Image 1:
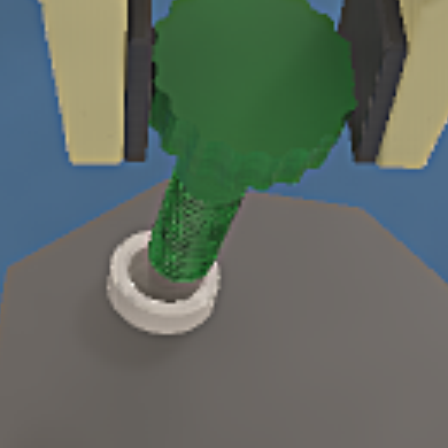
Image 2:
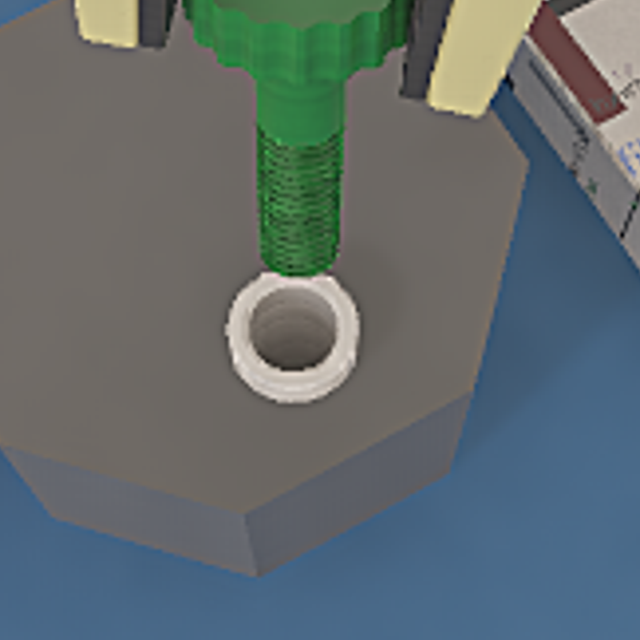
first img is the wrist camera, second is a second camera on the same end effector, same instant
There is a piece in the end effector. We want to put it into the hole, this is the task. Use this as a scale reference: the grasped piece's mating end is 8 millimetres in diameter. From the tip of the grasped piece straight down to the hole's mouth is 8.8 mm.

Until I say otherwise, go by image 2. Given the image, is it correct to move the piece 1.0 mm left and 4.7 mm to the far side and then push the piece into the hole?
Not yet. That move goes the wrong way. Swing the piece's back end 3° left and 14° to the near side, pivoting on its leading end. Move the piece 1.0 mm left and 4.7 mm to the near side. Then push it straight in.
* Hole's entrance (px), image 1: (166, 269)
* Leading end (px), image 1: (180, 253)
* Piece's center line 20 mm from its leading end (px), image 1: (214, 167)
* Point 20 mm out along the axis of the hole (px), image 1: (192, 154)
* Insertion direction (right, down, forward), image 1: [-0.09, 0.59, 0.80]
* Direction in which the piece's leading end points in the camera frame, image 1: [-0.10, 0.37, 0.92]
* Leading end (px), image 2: (298, 249)
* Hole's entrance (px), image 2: (293, 326)
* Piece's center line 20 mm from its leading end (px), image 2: (300, 108)
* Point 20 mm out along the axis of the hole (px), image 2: (287, 248)
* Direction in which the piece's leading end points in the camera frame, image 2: [0.10, 0.59, 0.80]
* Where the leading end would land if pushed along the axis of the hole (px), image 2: (300, 283)
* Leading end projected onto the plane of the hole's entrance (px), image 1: (168, 300)
